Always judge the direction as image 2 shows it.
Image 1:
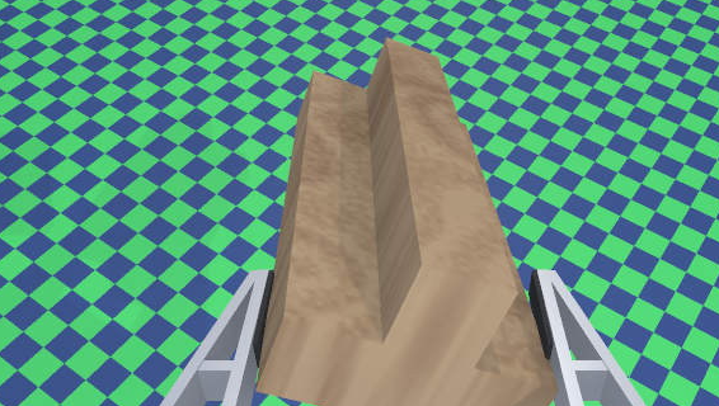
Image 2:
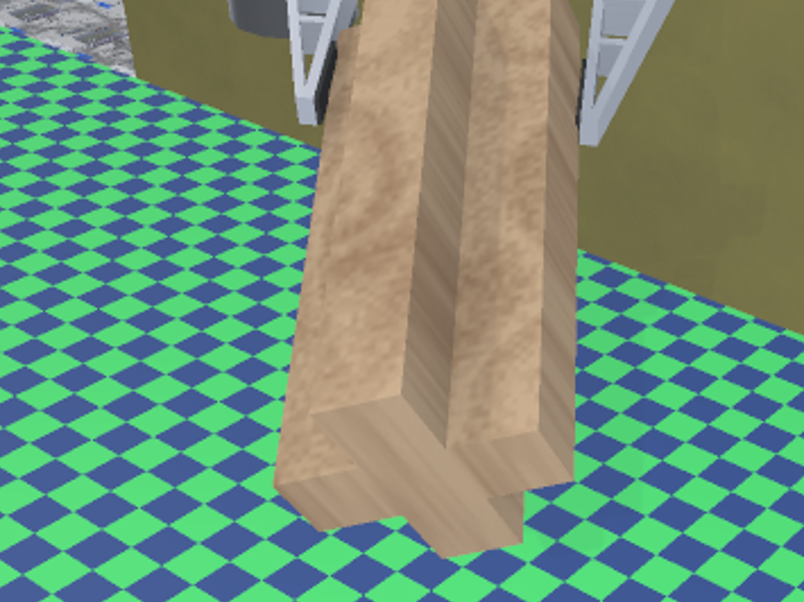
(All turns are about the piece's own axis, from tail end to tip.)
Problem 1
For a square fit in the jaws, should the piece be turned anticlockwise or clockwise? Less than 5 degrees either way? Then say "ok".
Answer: clockwise
